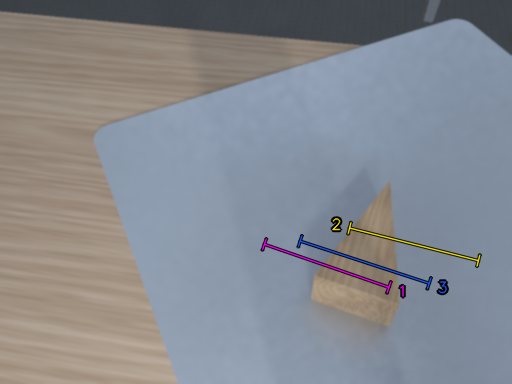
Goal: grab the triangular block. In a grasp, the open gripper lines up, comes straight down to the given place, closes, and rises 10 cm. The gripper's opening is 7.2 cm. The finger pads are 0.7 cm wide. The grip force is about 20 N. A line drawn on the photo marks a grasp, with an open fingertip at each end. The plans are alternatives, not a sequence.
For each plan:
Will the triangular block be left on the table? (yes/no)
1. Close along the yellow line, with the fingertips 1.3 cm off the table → no
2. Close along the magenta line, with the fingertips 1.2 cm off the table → yes
